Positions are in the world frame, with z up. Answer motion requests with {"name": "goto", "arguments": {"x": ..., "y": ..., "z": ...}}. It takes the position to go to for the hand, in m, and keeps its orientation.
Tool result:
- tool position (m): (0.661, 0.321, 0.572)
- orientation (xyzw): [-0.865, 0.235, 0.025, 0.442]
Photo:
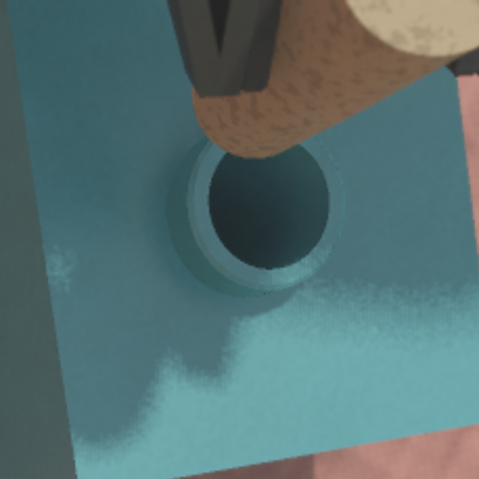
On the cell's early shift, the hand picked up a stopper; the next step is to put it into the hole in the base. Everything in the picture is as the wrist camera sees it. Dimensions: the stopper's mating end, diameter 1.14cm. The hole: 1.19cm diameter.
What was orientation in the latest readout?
[-0.865, 0.235, 0.025, 0.442]
